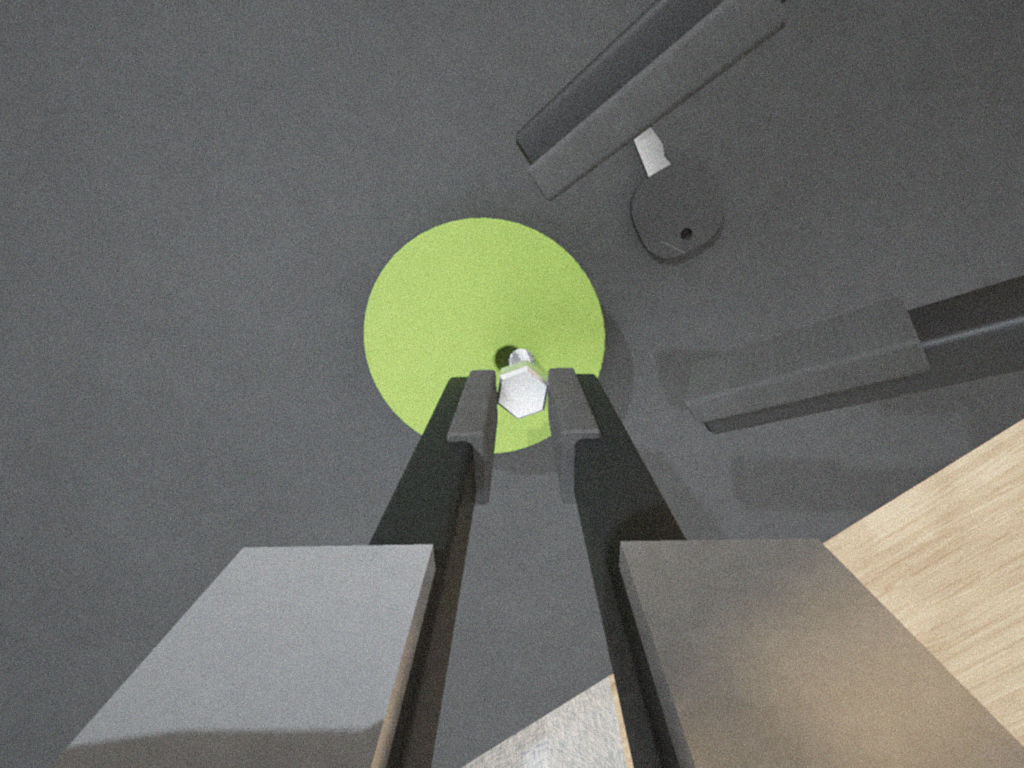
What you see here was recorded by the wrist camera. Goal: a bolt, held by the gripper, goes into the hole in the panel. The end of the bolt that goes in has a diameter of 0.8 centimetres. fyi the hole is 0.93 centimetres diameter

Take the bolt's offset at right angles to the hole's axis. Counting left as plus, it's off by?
-4 mm
